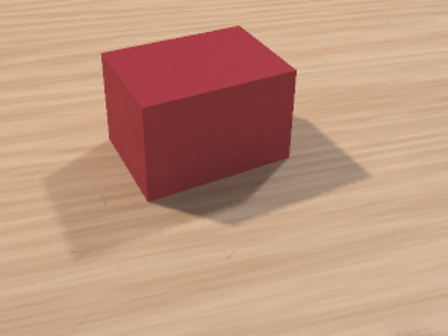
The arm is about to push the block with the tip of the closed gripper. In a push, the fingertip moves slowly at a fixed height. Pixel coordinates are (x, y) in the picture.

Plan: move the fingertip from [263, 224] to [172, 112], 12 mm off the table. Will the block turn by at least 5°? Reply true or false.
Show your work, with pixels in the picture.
In the picture, it goes mostly up.
The center of mass is at [197, 106]. Projected to the push's height, it's at [197, 116].
The push's line passes left of the center of mass.
Pushing up, left of the center of mass, turns it clockwise.
Answer: true
